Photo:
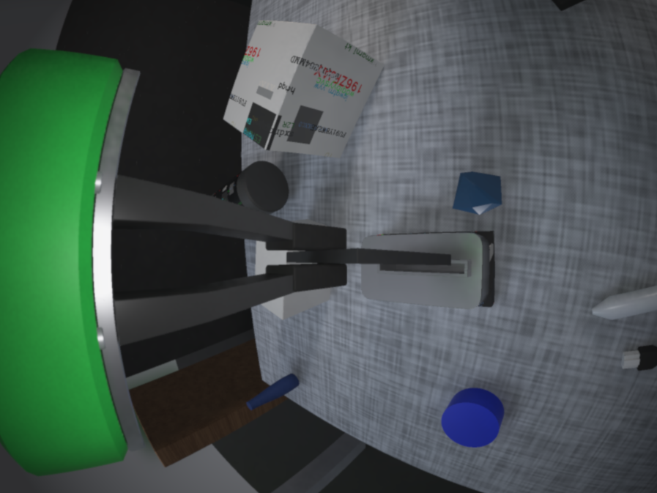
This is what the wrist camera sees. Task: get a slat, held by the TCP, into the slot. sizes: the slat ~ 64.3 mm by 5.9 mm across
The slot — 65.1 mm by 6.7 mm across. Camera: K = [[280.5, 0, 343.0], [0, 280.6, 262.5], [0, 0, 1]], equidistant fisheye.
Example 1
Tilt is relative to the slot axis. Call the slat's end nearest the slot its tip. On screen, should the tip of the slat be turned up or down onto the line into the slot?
up

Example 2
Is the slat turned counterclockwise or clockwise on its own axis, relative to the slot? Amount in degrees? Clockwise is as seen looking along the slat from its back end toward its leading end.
Counterclockwise, 0.7°

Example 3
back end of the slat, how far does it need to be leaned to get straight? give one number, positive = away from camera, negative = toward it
-14.6°

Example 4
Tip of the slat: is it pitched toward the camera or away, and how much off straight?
Toward, 14.6°

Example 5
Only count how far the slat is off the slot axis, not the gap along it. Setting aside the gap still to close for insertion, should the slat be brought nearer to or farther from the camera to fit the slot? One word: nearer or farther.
farther

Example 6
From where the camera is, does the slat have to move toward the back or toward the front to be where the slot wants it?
back
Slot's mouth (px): [419, 267]
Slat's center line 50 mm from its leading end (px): [341, 257]
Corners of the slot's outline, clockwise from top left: [379, 261], [464, 263], [464, 273], [379, 270]
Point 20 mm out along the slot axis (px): [406, 268]
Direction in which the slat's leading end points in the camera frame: [0.81, 0.02, 0.59]
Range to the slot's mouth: 19.6 cm
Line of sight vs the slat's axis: 40.8°
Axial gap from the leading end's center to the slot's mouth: 22 mm
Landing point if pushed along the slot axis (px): [421, 259]
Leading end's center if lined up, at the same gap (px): [405, 268]
